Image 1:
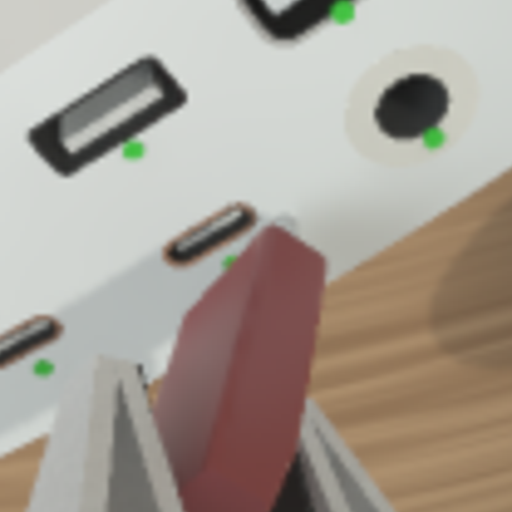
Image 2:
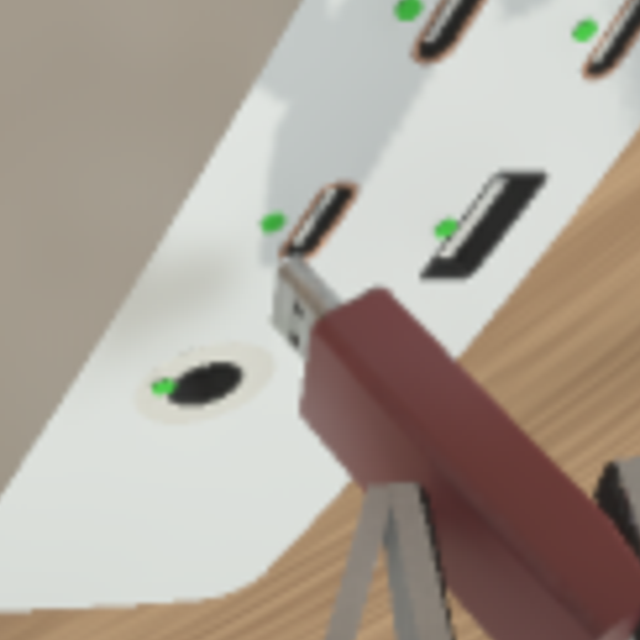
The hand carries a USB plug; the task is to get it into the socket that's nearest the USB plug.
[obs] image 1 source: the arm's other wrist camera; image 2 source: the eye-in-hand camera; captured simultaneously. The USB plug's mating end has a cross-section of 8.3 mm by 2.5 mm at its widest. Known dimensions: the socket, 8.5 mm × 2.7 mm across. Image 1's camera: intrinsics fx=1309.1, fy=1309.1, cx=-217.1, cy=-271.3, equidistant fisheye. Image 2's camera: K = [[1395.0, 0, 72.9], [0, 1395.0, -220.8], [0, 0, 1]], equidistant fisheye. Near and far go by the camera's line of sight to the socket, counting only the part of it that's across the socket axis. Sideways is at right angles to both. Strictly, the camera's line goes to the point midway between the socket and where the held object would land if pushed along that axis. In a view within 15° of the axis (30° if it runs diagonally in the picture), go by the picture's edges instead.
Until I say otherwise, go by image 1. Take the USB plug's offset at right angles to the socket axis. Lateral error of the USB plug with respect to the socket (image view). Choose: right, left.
Right
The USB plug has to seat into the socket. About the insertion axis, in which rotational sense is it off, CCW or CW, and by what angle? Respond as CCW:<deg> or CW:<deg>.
CCW:21.9
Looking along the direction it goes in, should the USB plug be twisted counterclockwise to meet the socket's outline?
No.
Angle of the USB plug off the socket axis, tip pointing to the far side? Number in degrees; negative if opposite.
9.9
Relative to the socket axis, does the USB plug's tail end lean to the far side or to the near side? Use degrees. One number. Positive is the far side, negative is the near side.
-9.9
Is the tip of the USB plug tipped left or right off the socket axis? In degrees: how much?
13.1° right
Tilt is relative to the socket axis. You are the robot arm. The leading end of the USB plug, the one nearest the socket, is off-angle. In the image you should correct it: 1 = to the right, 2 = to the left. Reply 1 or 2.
2
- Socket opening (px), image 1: [209, 236]
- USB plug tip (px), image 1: [265, 246]
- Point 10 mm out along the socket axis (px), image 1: [220, 307]
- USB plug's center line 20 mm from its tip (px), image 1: [232, 380]
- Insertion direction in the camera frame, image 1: [0.18, -0.27, 0.95]
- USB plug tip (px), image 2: [284, 289]
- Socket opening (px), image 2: [318, 222]
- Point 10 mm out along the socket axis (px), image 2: [364, 324]
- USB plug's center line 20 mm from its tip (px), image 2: [448, 472]
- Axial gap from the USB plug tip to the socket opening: 3.1 mm
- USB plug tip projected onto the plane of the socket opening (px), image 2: [272, 258]
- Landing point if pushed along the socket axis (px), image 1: [260, 225]
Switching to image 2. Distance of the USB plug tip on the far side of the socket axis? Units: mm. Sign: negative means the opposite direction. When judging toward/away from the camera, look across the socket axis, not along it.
1.9
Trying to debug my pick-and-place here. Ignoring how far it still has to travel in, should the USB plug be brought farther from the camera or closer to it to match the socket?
Closer
